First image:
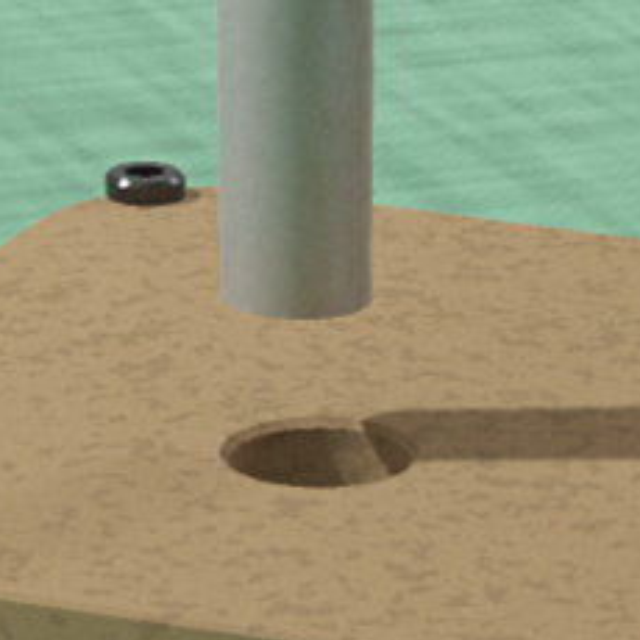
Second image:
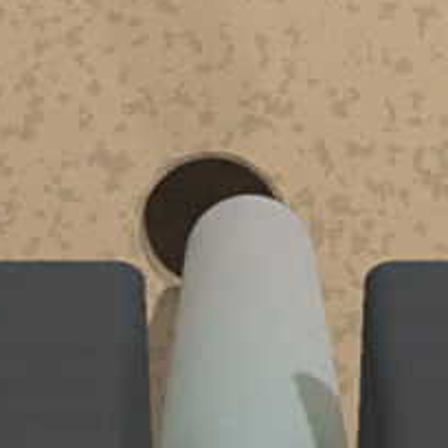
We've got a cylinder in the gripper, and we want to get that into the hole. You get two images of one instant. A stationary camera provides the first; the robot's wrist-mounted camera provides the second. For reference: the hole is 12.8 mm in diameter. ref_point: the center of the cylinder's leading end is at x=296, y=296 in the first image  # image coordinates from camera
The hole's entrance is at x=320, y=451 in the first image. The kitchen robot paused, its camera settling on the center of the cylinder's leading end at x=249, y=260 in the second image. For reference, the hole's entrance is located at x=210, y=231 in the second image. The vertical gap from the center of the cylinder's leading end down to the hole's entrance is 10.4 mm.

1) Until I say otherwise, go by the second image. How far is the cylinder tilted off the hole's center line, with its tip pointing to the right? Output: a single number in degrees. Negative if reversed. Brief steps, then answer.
Tip at x=249, y=260
30 mm back along its center line: x=252, y=399
If it were straight, that would be at x=248, y=383
The difference has a component of 3.8 px to the right
At about 16.41 px/mm, that's 3.8 / 16.41 = 0.2 mm
Its rear end leans asin(0.2 / 30) = 0° that way
=> 0

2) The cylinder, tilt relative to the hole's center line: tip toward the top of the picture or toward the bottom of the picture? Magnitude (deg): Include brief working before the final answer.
Tip at x=249, y=260
30 mm back along its center line: x=252, y=399
If it were straight, that would be at x=248, y=383
The difference has a component of 16.1 px toward the bottom of the picture
At about 16.76 px/mm, that's 16.1 / 16.76 = 1.0 mm
Its rear end leans asin(1.0 / 30) = 2° that way, so its tip points toward the top of the picture
=> up, 2°

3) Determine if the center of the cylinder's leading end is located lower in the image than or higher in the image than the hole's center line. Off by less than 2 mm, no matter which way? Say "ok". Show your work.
Tip at x=249, y=260, hole at x=210, y=231
Gap along the axis ≈ 10.4 mm
Pushed straight in, it lands at x=250, y=231
Its miss has a component of 0.1 px toward the bottom of the picture
Scale that way ≈ 11.43 px/mm
Offset = 0.1 / 11.43 = 0.0 mm
=> ok
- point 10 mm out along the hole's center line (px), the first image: x=316, y=316
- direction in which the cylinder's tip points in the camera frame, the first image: [-0.09, 0.88, 0.46]
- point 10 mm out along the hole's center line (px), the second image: x=207, y=259
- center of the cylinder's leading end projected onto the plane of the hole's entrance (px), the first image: x=301, y=435

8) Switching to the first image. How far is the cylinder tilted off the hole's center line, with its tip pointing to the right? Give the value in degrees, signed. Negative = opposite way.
-2

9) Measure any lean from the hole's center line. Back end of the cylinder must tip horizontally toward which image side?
Left
